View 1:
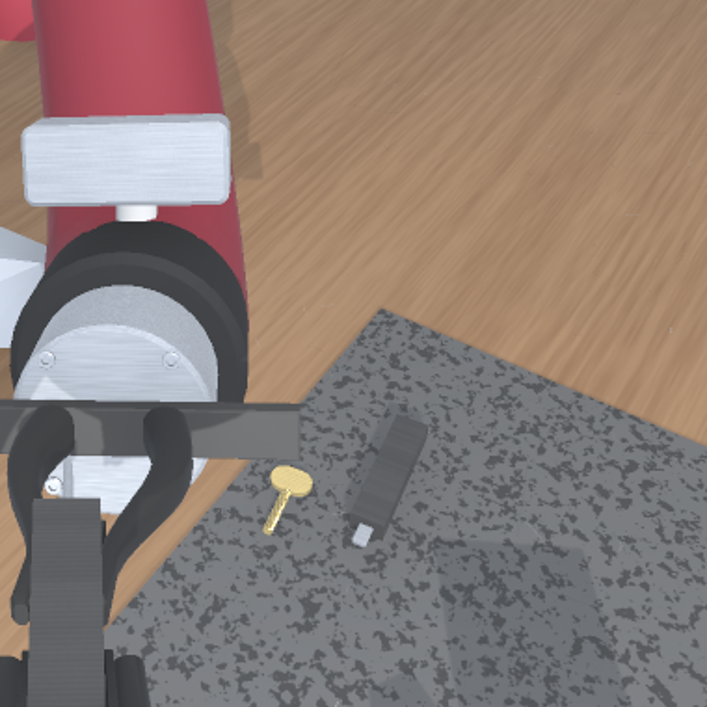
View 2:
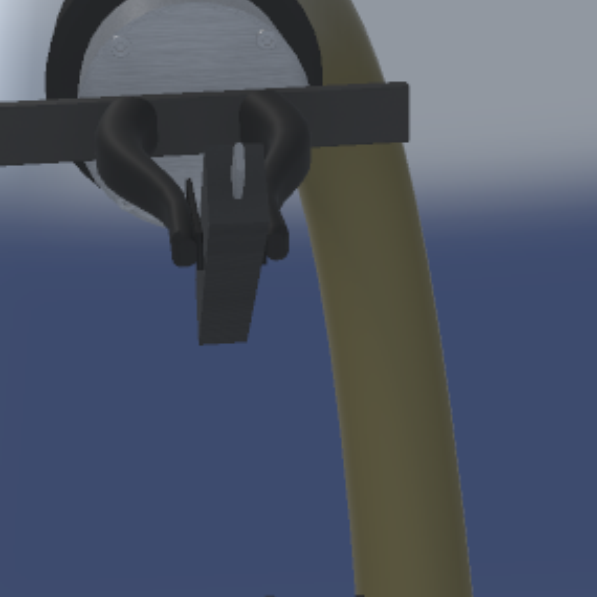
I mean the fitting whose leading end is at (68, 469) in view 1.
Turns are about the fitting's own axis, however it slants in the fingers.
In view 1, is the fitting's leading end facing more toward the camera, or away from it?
Away
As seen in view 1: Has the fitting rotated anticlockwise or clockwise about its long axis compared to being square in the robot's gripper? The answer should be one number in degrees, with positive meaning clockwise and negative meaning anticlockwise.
-1
